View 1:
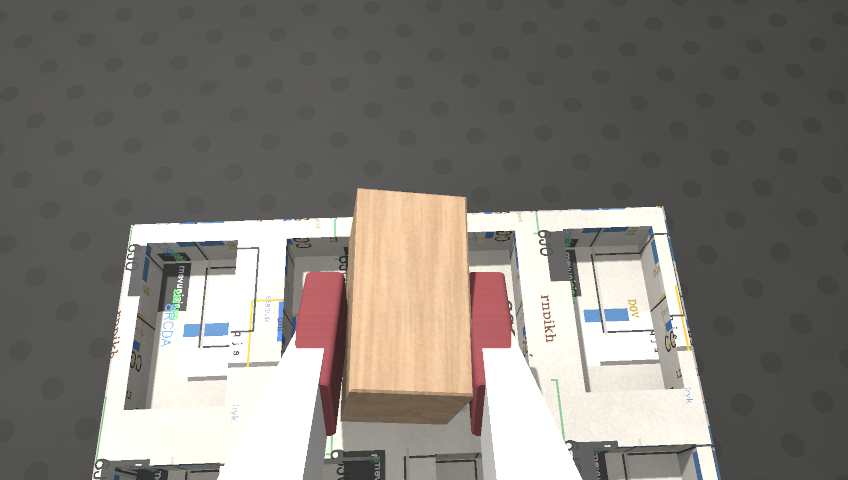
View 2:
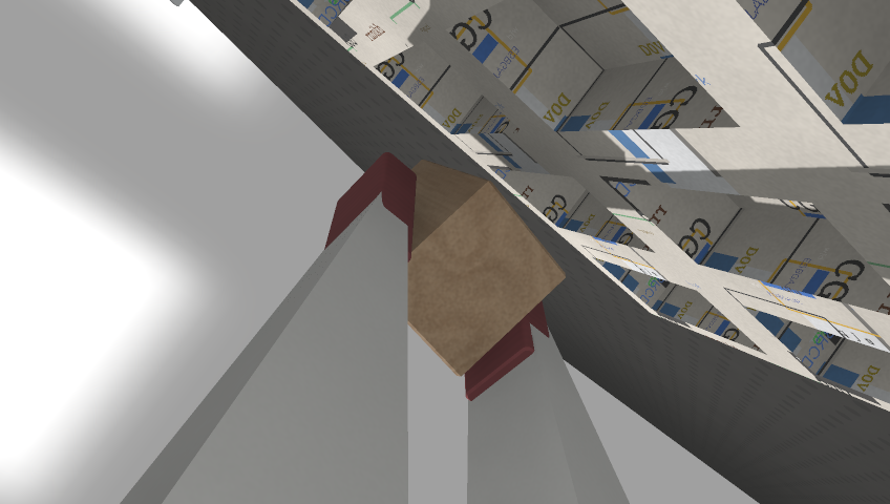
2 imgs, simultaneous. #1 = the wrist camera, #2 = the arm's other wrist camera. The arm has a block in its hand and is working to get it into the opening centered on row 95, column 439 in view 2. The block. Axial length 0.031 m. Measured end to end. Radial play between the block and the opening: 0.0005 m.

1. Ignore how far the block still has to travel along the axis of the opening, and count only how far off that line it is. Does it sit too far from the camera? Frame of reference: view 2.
No.
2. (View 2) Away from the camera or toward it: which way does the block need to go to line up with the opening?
away
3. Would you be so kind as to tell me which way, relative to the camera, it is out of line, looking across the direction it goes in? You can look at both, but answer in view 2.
Toward the camera
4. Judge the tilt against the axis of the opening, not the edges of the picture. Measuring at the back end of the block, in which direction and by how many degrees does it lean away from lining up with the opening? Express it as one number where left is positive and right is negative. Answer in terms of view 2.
+10°
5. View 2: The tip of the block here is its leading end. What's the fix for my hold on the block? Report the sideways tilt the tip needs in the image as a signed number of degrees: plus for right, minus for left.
-10°
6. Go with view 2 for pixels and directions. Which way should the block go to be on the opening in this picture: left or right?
left
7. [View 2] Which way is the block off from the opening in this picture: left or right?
right
